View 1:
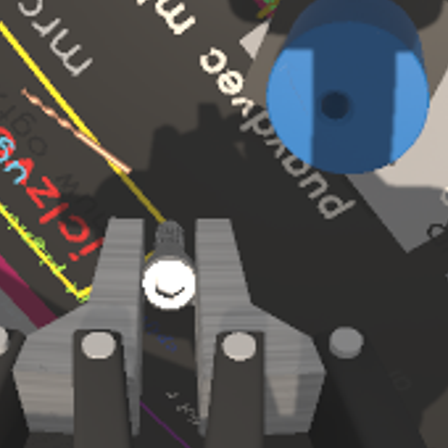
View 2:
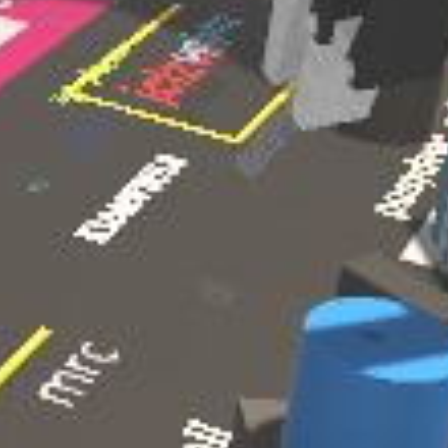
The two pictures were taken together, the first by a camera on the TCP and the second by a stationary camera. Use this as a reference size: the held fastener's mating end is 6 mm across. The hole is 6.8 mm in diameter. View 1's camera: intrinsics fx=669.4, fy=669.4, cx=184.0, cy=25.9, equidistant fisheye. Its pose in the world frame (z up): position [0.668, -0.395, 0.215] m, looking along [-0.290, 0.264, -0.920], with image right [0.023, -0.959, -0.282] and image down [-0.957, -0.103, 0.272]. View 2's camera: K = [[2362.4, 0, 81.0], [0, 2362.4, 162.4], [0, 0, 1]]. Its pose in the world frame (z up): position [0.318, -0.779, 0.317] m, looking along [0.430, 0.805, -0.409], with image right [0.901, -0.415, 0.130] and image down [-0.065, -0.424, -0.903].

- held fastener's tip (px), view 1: (169, 233)
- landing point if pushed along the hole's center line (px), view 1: (203, 172)
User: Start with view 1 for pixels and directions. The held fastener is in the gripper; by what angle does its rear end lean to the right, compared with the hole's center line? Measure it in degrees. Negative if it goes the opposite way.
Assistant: 9
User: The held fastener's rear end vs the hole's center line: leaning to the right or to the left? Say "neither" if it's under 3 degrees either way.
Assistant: right
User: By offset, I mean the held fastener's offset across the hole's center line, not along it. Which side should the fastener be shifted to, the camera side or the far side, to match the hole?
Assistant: The camera side, 30 mm.
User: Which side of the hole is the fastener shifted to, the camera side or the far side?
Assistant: The far side, 30 mm.
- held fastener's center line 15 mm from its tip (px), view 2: (285, 121)
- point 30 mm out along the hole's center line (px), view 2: (398, 213)
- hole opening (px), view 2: (374, 331)
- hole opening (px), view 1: (334, 108)
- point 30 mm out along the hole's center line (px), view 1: (322, 168)
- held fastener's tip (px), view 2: (245, 167)
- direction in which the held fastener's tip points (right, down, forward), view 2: [-0.57, 0.71, 0.42]
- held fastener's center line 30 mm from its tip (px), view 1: (169, 268)
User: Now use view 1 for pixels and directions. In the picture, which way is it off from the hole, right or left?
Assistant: left
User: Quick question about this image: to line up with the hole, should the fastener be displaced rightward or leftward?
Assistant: It should be displaced rightward.
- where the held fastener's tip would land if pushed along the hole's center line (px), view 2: (226, 277)
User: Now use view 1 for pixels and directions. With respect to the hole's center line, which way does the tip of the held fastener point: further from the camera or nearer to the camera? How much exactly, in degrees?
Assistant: further, 27 degrees
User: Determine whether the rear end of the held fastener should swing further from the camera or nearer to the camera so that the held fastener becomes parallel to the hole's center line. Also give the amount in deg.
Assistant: further, 27 degrees
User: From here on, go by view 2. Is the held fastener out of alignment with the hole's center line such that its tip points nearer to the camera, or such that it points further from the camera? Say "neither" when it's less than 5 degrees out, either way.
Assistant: neither
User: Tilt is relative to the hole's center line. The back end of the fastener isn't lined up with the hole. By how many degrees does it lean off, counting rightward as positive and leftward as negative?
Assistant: +28°
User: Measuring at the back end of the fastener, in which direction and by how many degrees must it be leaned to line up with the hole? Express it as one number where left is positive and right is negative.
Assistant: +28°
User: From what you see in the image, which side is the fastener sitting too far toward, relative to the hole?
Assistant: The left
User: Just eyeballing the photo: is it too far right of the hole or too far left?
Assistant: It's too far left.
